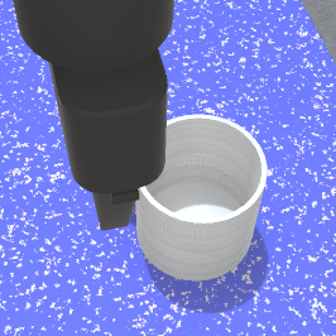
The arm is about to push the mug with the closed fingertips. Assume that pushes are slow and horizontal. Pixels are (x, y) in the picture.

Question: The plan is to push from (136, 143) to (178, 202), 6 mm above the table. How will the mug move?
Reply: It slides along with almost no turn.
